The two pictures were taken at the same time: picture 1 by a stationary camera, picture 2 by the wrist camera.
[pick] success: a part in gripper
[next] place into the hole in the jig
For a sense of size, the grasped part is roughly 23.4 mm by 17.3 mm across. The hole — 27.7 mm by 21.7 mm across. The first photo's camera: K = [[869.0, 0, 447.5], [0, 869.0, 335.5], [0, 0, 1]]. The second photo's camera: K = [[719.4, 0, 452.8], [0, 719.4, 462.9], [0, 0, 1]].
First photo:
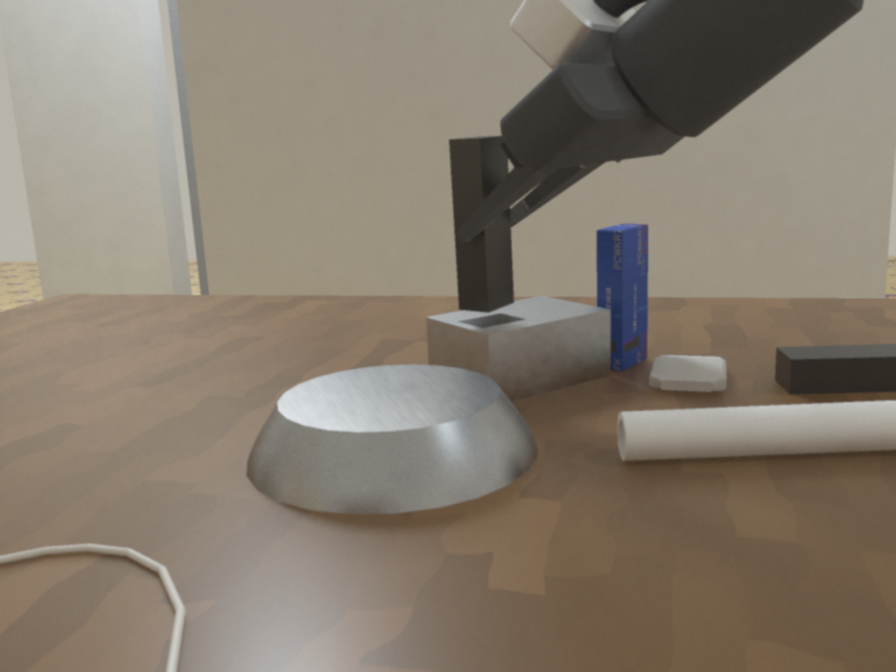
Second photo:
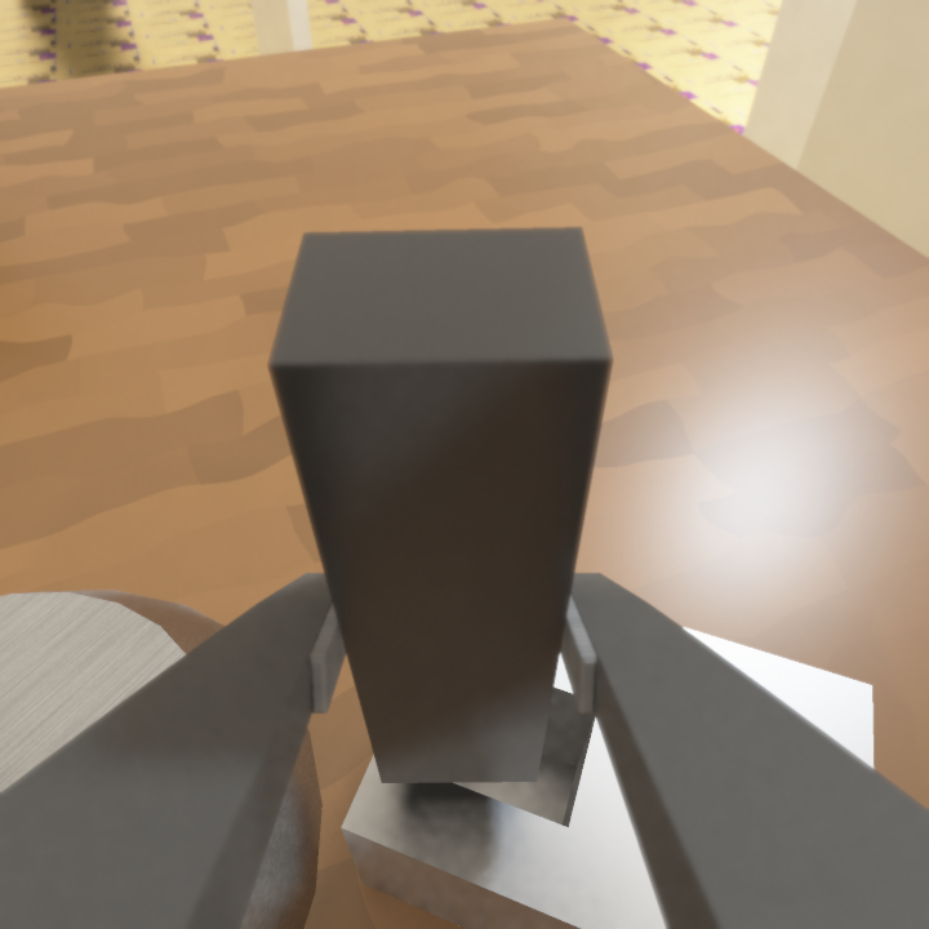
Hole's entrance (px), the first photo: (491, 320)
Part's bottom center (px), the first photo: (486, 306)
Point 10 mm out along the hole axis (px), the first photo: (491, 300)
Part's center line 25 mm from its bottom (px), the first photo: (484, 256)
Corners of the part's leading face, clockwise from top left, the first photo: (458, 310), (485, 300), (514, 302), (488, 313)
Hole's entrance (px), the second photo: (504, 732)
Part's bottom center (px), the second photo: (458, 726)
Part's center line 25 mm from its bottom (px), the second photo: (455, 649)
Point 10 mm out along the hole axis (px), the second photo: (508, 707)
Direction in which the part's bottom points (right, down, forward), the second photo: [0.02, 0.68, 0.74]
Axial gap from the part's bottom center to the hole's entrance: 9 mm
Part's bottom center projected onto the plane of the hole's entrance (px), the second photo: (458, 747)
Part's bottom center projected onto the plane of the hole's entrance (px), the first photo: (487, 324)
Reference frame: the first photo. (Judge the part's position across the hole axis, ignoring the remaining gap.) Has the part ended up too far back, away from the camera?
No
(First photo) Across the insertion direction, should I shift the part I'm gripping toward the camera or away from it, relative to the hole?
I should shift it away from the camera.
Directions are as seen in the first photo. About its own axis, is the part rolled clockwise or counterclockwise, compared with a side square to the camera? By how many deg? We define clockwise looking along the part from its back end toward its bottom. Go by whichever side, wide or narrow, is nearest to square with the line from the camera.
33.7° clockwise
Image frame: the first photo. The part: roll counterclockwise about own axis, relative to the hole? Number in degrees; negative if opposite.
20.5
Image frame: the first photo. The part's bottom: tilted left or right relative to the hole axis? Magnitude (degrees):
0.8° right
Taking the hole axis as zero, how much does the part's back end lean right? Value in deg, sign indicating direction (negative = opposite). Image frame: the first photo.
-0.8
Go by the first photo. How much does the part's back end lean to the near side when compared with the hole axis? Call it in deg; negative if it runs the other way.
1.0
